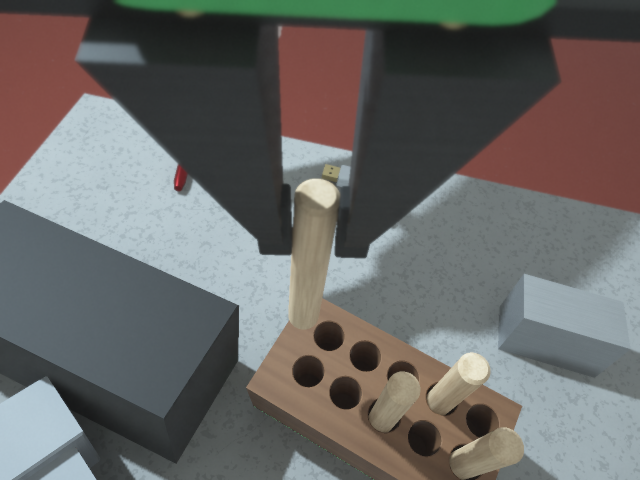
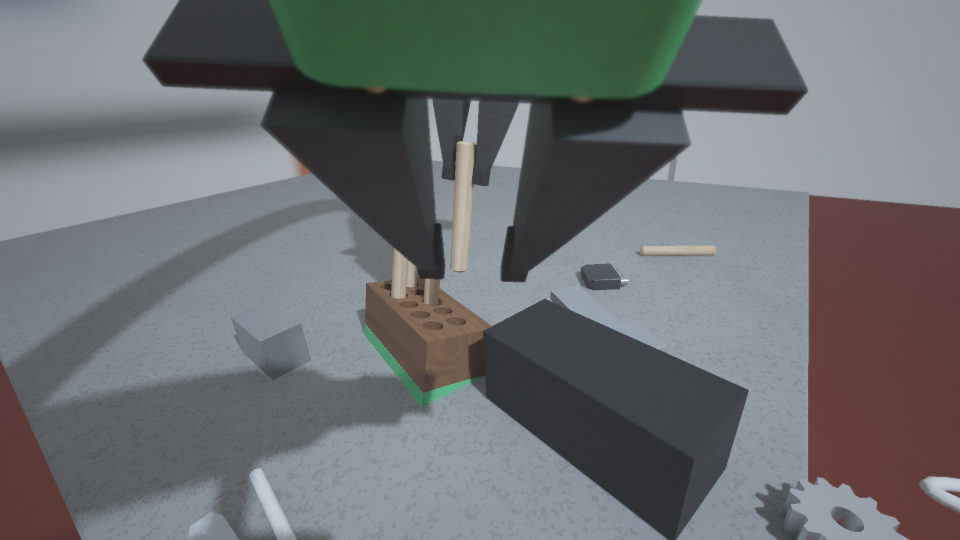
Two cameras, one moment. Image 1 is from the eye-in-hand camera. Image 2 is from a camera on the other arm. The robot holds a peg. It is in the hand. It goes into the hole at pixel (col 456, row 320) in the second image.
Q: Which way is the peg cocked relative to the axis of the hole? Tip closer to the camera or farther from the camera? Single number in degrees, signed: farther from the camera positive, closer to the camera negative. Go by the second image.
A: -0.6

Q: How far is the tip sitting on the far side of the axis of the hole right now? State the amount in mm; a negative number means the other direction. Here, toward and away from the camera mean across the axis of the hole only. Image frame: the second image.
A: -10.5

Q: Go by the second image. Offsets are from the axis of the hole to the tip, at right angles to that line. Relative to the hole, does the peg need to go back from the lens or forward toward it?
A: Back from the lens, 10.5 mm.

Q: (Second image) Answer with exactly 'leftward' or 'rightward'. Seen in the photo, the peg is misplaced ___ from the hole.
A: leftward

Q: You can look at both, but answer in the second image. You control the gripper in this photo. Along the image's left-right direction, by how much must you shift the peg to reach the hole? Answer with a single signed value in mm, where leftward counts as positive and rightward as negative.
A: -2.1 mm

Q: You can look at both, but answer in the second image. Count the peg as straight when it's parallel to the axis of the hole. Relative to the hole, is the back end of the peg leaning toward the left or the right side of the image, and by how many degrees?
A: Toward the left side, 2.5 degrees
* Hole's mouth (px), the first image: (308, 371)
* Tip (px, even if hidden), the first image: (303, 316)
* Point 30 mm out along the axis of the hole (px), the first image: (309, 351)
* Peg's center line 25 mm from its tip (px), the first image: (306, 290)
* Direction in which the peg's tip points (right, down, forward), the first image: [-0.08, 0.50, 0.86]
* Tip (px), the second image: (458, 270)
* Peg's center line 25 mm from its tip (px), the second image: (460, 234)
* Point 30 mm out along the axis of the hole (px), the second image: (460, 283)
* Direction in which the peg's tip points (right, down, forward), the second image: [-0.07, 0.95, 0.30]
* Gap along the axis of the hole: 43.3 mm
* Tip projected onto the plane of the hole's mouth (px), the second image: (452, 326)
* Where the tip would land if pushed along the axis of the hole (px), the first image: (303, 349)
